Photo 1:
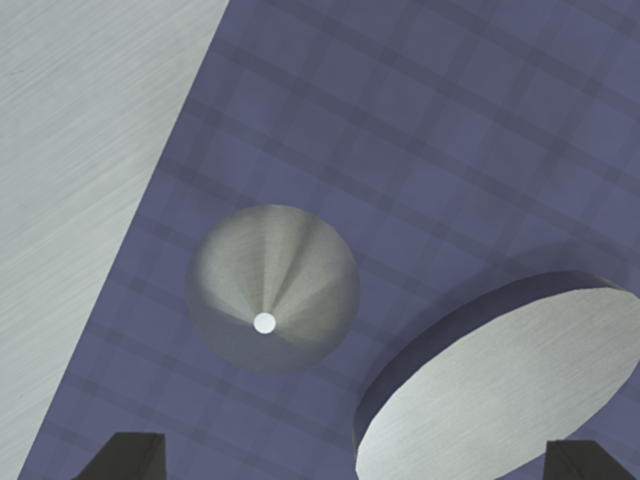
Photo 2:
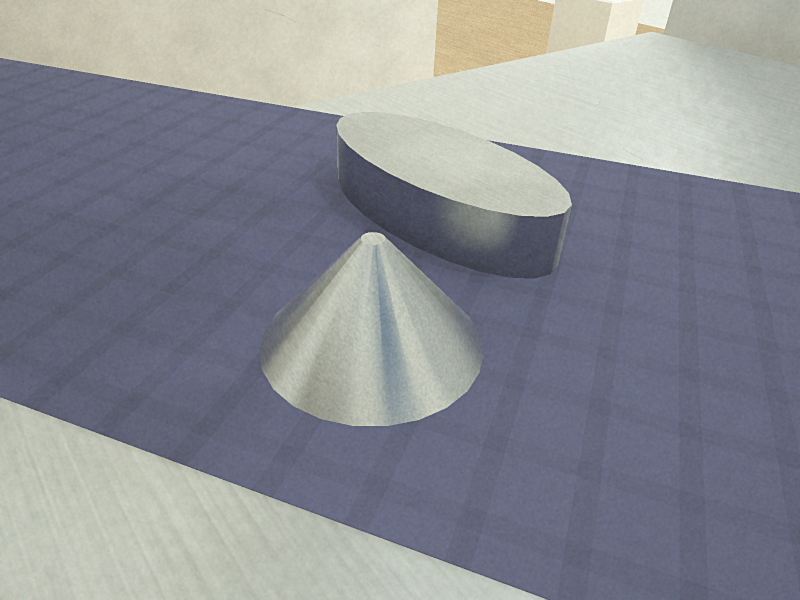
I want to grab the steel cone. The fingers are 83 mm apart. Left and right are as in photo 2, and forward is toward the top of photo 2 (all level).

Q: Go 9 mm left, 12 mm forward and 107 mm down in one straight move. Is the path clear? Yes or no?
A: No
